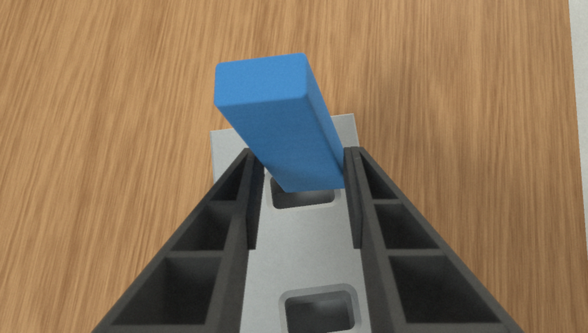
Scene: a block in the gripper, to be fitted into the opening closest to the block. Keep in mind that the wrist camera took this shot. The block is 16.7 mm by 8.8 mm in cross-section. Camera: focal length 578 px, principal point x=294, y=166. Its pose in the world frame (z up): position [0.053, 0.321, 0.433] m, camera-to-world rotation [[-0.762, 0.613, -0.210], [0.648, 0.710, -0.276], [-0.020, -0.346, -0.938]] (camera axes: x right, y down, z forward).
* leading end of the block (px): x=315, y=174
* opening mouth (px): x=302, y=187
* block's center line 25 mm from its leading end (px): x=293, y=137
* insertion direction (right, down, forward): [0.02, 0.35, 0.94]
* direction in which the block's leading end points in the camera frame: [0.22, 0.33, 0.92]

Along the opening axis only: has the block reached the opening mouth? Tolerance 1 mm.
no
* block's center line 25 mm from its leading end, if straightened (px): x=317, y=135
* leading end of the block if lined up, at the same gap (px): x=301, y=159
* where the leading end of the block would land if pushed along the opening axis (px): x=314, y=200

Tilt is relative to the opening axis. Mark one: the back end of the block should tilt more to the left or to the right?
right

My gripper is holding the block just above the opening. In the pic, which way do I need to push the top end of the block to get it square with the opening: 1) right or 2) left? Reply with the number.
1

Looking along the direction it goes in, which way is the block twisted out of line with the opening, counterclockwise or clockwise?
It's twisted 7° clockwise out of line.

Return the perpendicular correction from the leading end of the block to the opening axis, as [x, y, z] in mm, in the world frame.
[0.0, -5.5, 0.0]

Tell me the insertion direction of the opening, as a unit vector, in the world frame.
[0.00, 0.00, -1.00]

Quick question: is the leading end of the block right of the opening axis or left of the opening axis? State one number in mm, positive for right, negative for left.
+3.6

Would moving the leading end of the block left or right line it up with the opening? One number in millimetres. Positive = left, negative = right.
+3.6

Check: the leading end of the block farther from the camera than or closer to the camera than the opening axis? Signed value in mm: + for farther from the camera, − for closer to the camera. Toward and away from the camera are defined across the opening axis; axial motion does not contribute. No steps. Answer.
-4.2

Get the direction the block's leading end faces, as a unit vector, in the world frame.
[-0.16, 0.13, -0.98]
